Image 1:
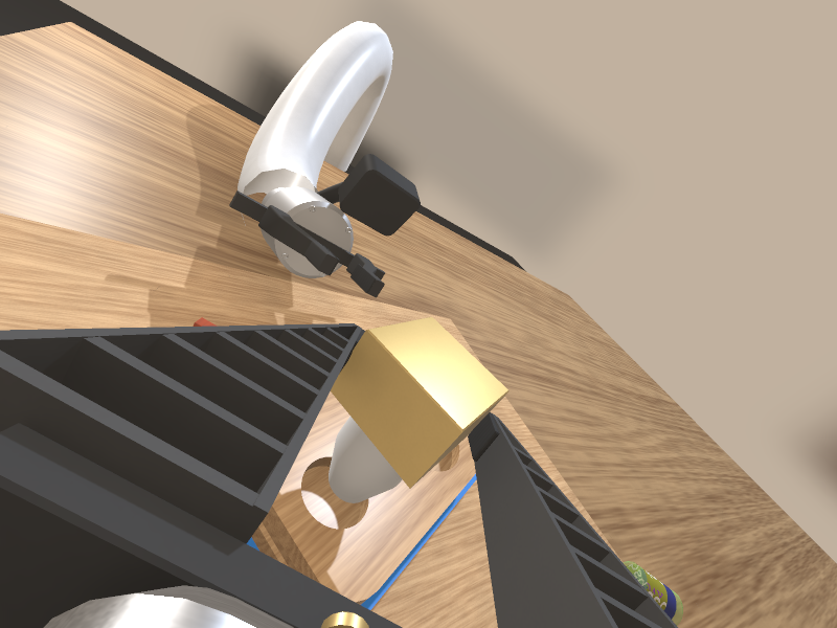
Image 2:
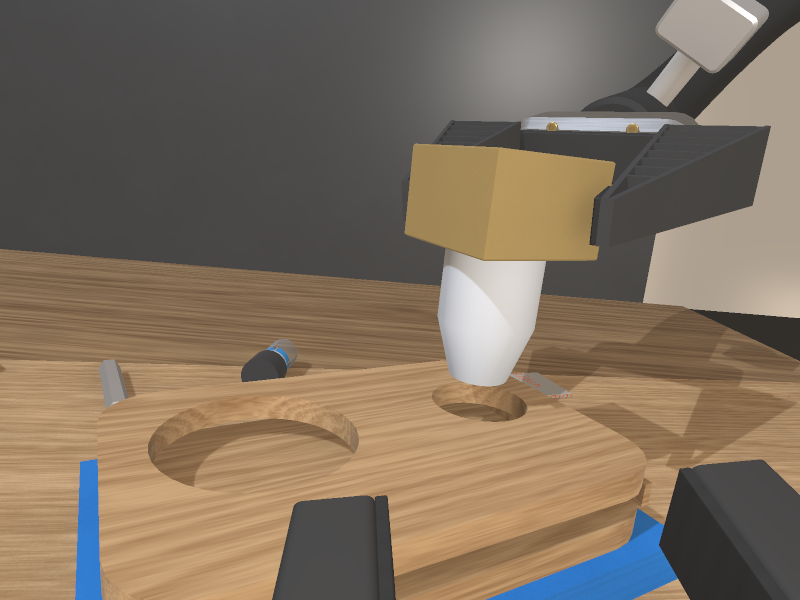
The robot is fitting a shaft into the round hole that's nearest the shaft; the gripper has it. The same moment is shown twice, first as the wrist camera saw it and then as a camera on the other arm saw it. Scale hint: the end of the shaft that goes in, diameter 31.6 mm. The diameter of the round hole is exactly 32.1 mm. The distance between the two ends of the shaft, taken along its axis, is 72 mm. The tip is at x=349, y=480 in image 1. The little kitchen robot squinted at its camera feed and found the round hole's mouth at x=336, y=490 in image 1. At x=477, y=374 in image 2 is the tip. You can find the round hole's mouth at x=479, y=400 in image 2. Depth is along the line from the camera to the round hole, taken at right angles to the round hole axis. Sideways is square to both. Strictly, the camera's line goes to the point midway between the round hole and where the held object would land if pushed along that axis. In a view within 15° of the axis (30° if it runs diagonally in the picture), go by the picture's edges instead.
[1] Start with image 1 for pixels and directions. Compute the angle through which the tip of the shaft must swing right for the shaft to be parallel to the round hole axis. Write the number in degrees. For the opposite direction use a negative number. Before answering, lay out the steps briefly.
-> Tip at x=349, y=480
50 mm back along its center line: x=411, y=403
If it were straight, that would be at x=414, y=407
The difference has a component of 4.7 px left
At about 2.74 px/mm, that's 4.7 / 2.74 = 1.7 mm
Its rear end leans asin(1.7 / 50) = 2° that way, so its tip points right
So: -2
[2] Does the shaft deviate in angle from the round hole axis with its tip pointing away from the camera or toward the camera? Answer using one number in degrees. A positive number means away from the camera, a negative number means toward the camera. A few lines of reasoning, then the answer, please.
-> If it were straight, the shaft would be seen about 41° from end-on
It's seen about 42° from end-on
Its rear end leans 42 - 41 = 1° away from the camera, so its tip points toward the camera
So: -1
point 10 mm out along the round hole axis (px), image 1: x=347, y=477
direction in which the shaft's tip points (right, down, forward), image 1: [-0.53, 0.75, 0.40]
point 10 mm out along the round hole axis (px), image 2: x=482, y=372
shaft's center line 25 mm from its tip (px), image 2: x=488, y=302
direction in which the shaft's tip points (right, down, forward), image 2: [-0.10, 0.96, 0.26]
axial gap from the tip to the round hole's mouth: 9.1 mm
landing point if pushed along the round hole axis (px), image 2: x=474, y=399
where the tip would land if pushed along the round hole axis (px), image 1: x=339, y=492
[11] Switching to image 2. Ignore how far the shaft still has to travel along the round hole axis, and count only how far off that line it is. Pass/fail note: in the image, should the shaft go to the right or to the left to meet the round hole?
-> To the right
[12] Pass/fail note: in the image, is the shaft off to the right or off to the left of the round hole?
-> Off to the left
